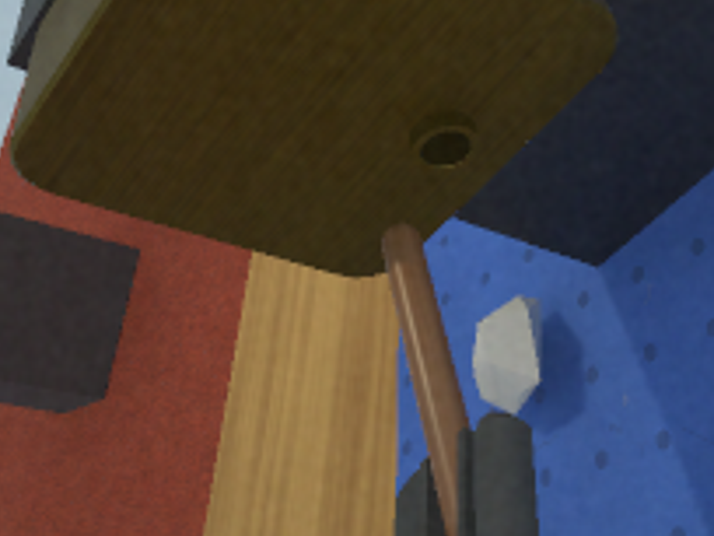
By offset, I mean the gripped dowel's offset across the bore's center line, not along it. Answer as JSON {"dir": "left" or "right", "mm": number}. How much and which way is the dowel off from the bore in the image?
{"dir": "left", "mm": 9.4}
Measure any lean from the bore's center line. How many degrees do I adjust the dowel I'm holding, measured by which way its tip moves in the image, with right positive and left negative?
4°
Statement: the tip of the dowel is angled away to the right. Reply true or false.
false
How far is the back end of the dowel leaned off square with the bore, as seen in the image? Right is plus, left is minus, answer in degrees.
4°
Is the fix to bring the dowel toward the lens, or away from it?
Toward the lens, 1.7 mm.
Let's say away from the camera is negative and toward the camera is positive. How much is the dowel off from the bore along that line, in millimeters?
-1.7 mm
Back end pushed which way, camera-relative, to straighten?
Toward the camera.
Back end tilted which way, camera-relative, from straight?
Away from the camera.
